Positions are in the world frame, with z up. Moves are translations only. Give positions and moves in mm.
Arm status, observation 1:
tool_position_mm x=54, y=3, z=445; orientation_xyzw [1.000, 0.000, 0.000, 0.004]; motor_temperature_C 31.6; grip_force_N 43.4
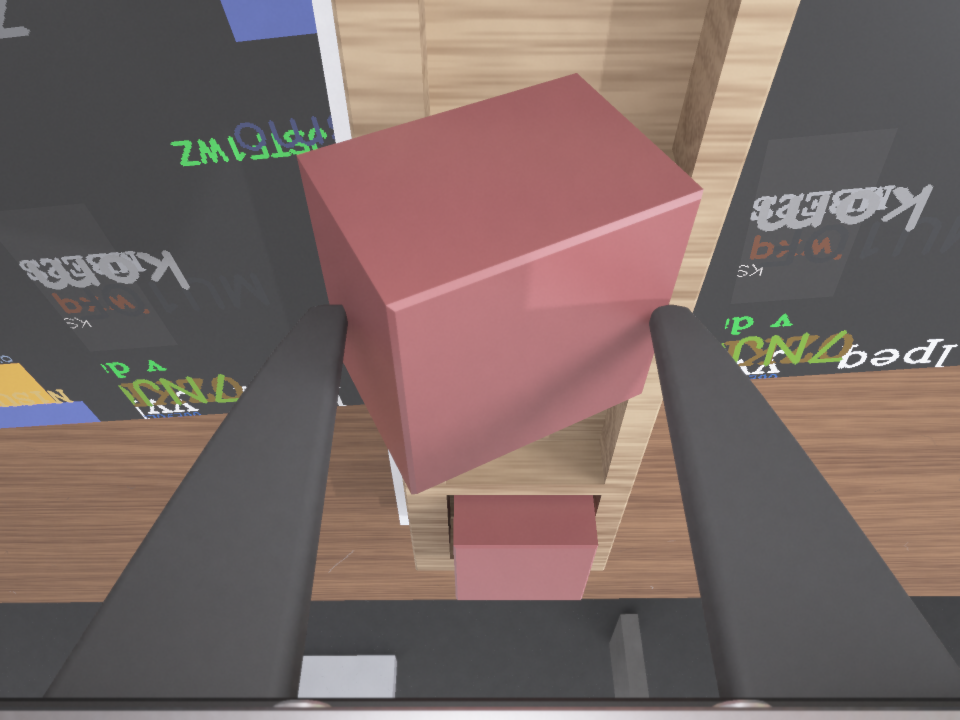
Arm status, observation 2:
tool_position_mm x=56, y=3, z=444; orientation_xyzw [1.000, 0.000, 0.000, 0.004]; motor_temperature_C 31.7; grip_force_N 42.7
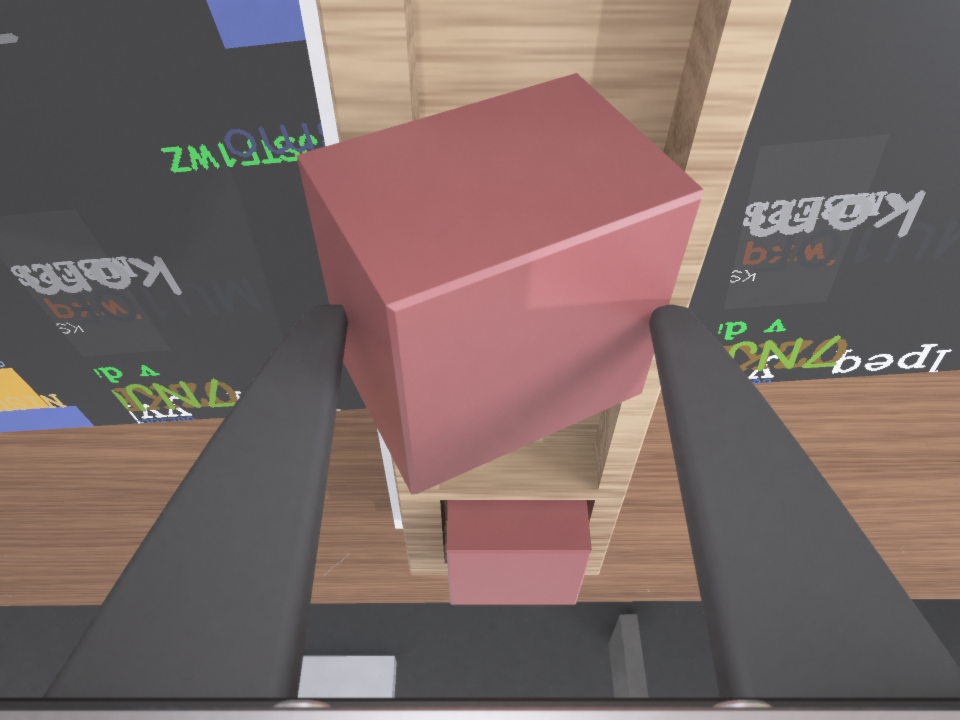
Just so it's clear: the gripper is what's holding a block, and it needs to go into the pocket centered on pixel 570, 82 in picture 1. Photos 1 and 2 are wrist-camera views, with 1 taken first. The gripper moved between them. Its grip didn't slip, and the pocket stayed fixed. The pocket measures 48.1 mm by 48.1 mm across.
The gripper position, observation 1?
x=54, y=3, z=445
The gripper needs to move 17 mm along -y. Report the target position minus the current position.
x=0, y=-17, z=0
